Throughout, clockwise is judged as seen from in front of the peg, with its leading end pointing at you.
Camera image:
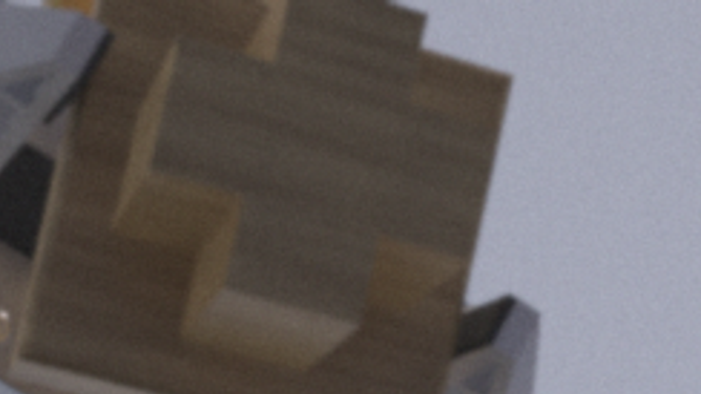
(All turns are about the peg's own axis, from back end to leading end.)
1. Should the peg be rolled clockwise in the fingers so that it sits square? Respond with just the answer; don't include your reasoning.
yes
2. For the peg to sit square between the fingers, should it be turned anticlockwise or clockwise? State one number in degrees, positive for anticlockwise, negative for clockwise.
-17
